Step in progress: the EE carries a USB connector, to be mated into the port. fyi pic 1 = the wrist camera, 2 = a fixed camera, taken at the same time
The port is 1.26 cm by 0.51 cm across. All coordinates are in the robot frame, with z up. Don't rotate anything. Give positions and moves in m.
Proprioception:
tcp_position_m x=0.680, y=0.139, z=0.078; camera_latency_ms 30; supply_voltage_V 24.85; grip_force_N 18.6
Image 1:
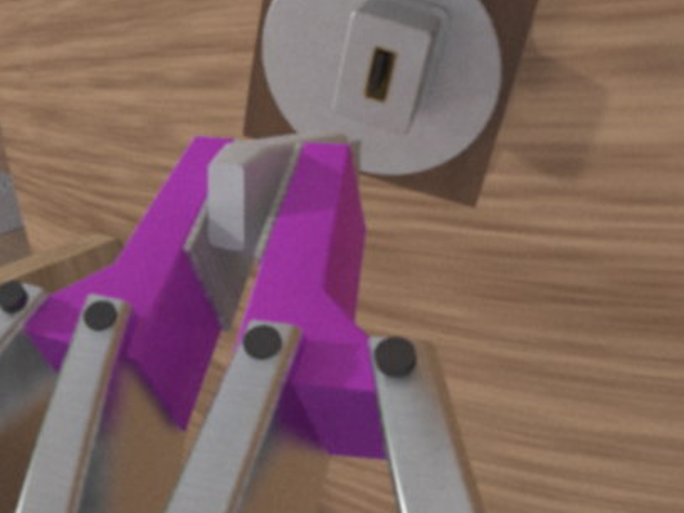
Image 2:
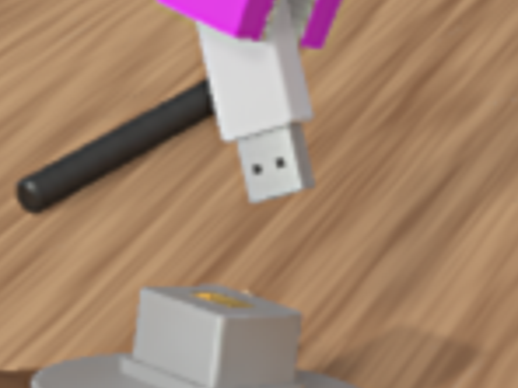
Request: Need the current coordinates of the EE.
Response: x=0.680, y=0.139, z=0.078

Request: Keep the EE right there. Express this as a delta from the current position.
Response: x=0.000, y=0.000, z=0.000
